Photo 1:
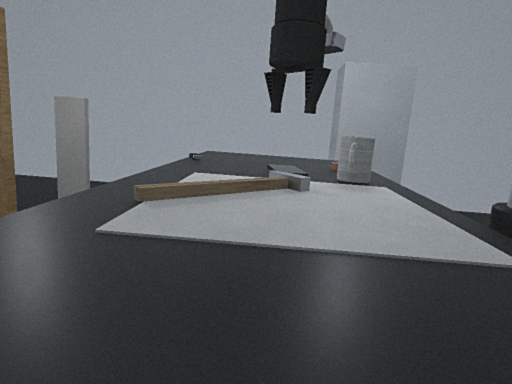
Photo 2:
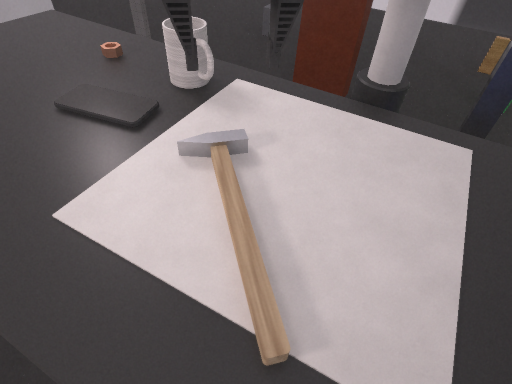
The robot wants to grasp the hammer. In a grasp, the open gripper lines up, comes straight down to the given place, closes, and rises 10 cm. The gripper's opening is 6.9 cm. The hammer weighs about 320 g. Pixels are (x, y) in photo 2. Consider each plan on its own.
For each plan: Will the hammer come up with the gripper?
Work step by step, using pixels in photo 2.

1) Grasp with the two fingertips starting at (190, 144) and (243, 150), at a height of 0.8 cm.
Way in: a finger hits the hammer at (245, 138).
Answer: No

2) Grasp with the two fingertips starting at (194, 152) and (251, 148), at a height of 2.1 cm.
Way in: clear.
Between the pads: nothing. They close 0.4 cm short of it.
Answer: No

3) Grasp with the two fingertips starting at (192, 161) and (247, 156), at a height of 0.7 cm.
Way in: clear.
The fingers overlap it by 0.9 cm from their tips.
Width at the pads: 2.0 cm
Once gripped, the pads press on it head-on.
Weight: about 320 g
Center of mass: (222, 154), 0.5 cm horizontally from the middle of where it's gripped
The pads can hold that.
Answer: Yes

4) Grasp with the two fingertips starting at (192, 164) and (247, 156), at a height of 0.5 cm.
Way in: clear.
The fingers overlap it by 1.2 cm from their tips.
Width at the pads: 1.9 cm
Once gripped, the pads press on it head-on.
Weight: about 320 g
Center of mass: (222, 154), 0.5 cm horizontally from the middle of where it's gripped
The pads can hold that.
Answer: Yes

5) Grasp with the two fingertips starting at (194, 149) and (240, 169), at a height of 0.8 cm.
Way in: a finger hits the hammer at (183, 140).
Answer: No
